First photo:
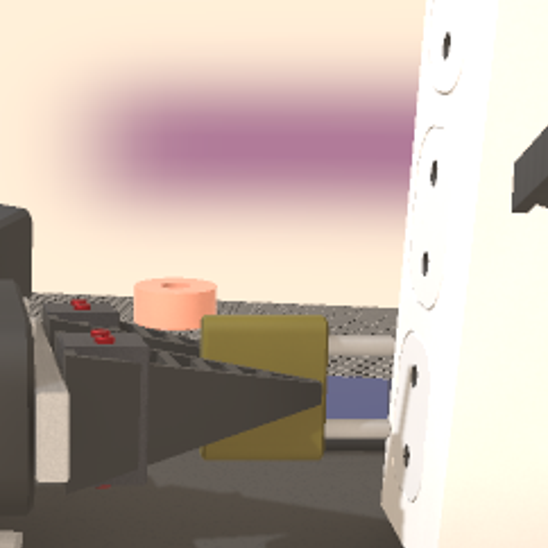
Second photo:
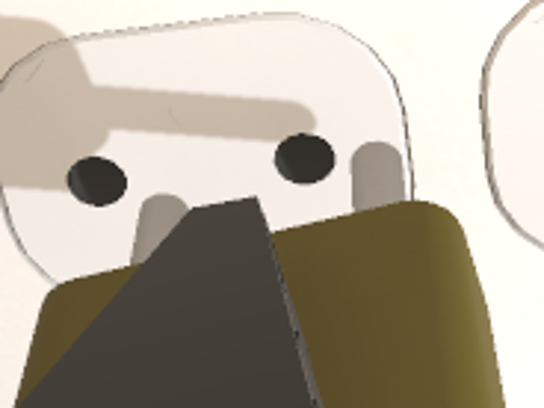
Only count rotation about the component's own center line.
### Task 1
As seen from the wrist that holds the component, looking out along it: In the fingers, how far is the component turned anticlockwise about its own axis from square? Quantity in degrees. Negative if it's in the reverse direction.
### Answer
4
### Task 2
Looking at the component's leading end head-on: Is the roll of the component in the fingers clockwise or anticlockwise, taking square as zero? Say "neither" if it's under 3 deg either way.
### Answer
clockwise
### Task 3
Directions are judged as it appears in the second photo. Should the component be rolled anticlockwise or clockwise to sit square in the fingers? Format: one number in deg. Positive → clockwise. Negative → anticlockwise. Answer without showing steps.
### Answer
4
